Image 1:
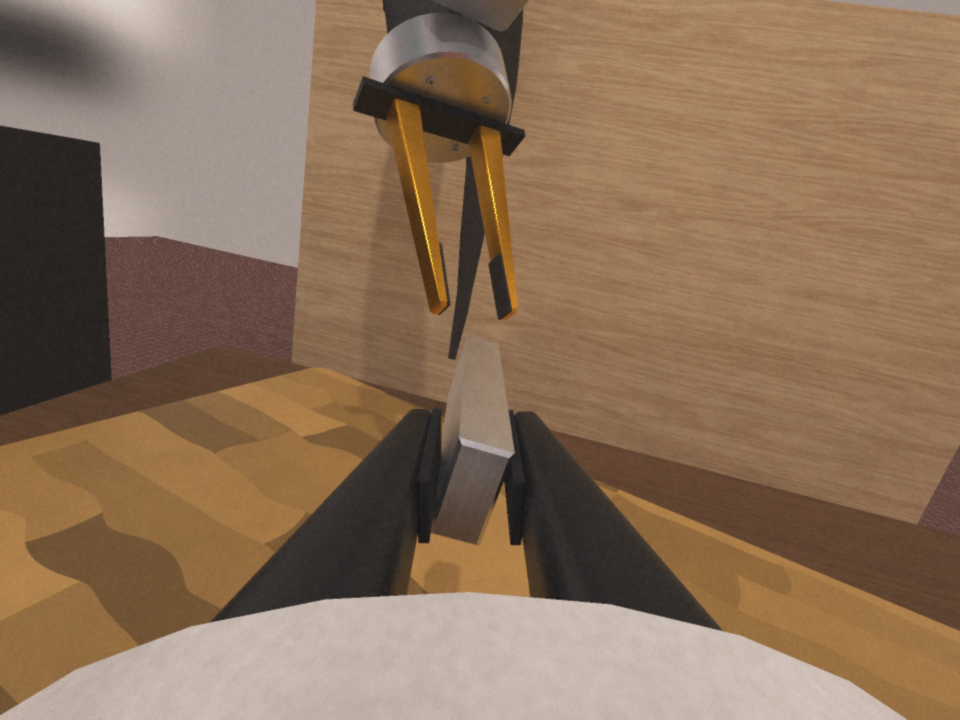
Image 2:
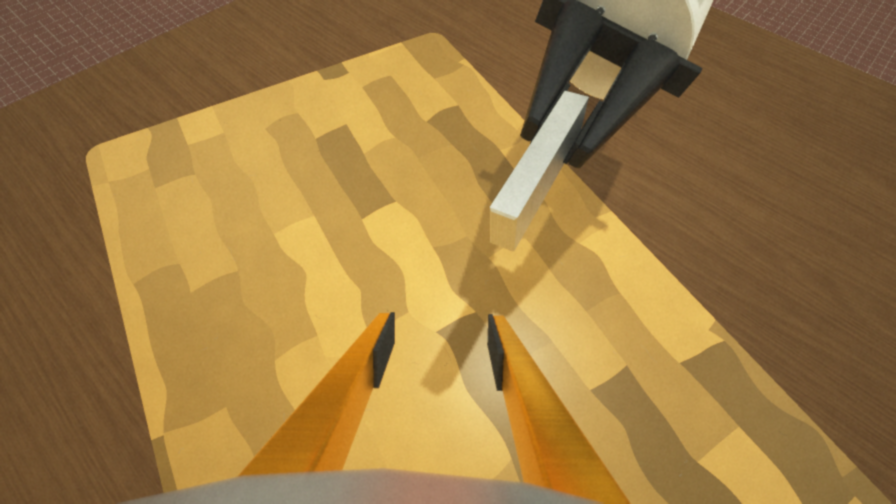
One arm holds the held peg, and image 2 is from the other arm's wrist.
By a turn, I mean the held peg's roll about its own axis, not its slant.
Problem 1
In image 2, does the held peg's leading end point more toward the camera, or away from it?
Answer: Toward
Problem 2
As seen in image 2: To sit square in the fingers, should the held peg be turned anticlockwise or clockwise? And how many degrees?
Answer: 16° clockwise
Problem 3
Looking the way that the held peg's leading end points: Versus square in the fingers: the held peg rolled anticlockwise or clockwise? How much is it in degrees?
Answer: 16° clockwise
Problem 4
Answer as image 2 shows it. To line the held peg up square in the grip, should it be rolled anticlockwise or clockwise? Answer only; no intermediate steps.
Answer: Clockwise
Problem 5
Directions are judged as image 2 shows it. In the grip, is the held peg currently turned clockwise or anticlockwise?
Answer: Anticlockwise
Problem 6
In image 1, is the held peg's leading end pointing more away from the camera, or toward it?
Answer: Away
